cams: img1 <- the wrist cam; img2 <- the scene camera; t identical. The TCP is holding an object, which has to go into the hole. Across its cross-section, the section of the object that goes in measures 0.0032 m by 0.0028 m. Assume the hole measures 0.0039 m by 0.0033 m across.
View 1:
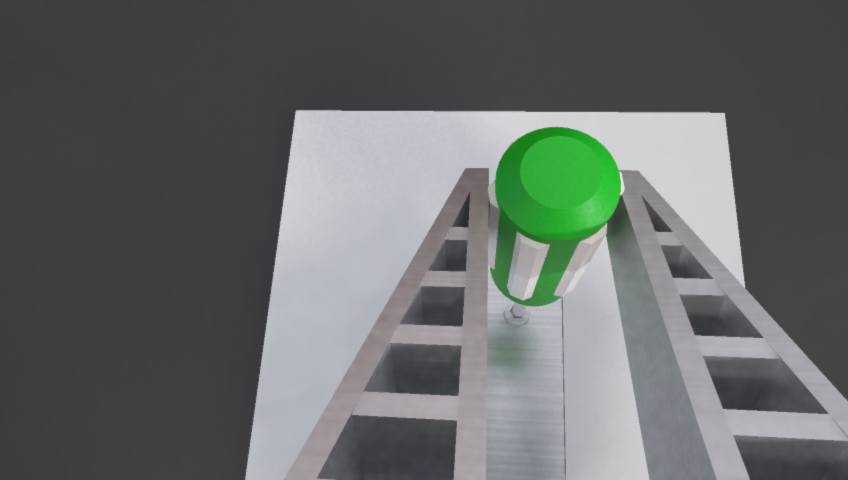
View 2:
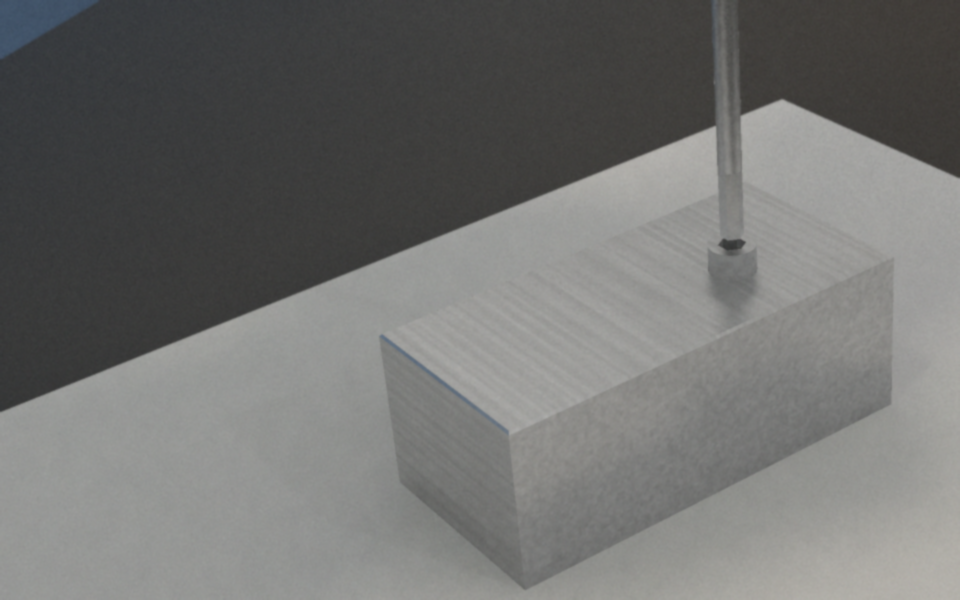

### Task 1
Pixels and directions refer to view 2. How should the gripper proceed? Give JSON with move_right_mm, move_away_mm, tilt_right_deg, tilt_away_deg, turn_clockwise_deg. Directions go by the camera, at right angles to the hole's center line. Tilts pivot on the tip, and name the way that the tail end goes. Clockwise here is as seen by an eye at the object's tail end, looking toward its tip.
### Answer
{"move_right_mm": 0.0, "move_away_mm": 0.3, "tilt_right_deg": 0, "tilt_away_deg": 0, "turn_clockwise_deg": 0}
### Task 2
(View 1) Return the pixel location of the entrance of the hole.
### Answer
(517,311)
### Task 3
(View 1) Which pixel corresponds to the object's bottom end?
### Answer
(518,310)
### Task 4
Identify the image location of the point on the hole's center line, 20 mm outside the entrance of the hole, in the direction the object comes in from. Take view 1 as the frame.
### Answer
(523,292)
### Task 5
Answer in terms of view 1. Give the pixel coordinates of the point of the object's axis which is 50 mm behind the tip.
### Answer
(537,248)
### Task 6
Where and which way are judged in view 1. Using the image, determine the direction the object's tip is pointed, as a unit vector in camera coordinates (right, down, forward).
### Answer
[0.08, 0.32, 0.94]
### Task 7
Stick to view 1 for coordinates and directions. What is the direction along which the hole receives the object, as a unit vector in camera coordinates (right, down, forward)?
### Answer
[0.08, 0.32, 0.94]
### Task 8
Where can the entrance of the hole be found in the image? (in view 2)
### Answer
(731,243)
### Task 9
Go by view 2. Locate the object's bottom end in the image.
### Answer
(732,235)
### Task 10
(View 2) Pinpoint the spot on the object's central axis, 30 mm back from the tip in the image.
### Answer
(725,25)
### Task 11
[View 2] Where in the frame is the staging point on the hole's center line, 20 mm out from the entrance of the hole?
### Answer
(727,107)
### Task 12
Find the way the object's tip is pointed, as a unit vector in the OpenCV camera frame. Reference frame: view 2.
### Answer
[0.10, 0.86, 0.50]
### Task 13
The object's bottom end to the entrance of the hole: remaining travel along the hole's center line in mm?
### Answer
1 mm
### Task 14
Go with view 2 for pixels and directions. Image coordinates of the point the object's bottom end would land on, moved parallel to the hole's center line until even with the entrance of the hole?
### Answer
(732,244)
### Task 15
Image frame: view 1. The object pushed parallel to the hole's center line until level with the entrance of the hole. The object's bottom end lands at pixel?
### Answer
(518,312)
